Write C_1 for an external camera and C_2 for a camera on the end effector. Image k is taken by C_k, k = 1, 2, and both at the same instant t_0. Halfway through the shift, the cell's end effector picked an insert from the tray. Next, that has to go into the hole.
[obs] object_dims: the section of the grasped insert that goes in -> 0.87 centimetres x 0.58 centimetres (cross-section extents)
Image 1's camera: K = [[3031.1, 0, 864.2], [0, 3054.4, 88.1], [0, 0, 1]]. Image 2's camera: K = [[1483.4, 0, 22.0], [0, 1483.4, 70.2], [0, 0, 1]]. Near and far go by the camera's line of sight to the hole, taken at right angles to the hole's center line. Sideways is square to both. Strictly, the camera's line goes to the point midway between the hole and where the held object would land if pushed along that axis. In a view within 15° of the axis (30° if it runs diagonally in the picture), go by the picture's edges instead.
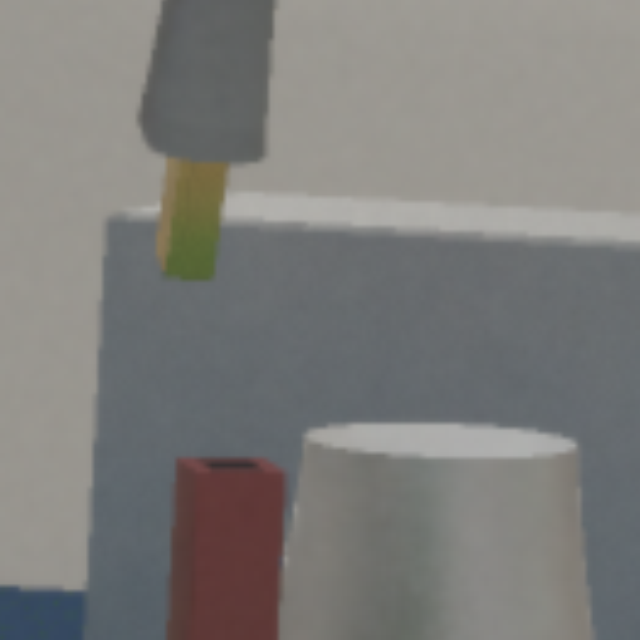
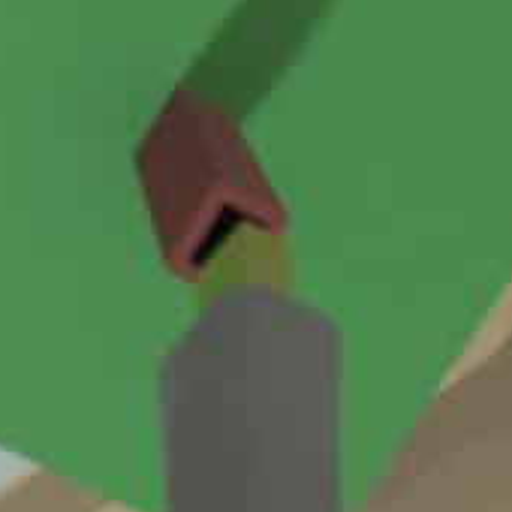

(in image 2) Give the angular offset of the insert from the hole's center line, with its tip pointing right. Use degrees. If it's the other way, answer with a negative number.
13.1

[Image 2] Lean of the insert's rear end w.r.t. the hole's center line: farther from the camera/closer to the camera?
Farther

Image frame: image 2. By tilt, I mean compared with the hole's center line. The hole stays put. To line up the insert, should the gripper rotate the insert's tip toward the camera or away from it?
Rotate the tip 11.4° away from the camera.

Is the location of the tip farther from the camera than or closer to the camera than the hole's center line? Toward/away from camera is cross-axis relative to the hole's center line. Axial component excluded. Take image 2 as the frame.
Closer
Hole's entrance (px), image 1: [230, 464]
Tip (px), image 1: [183, 266]
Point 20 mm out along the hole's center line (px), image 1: [239, 297]
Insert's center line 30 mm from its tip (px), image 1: [215, 29]
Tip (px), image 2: [243, 257]
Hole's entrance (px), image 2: [227, 243]
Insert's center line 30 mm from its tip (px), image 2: [250, 462]
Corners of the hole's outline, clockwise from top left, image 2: [224, 201], [268, 224], [230, 285], [186, 262]
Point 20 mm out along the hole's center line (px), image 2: [256, 311]
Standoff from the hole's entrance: 23 mm
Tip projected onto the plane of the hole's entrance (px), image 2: [211, 184]
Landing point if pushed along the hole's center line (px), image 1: [173, 458]

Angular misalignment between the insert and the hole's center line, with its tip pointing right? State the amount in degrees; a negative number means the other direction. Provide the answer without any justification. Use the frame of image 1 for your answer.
-4.5

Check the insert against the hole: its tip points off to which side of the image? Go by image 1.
Left

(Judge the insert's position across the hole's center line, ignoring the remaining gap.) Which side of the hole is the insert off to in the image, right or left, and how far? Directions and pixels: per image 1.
Left, 7 mm

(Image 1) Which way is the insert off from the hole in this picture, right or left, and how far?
Left, 7 mm
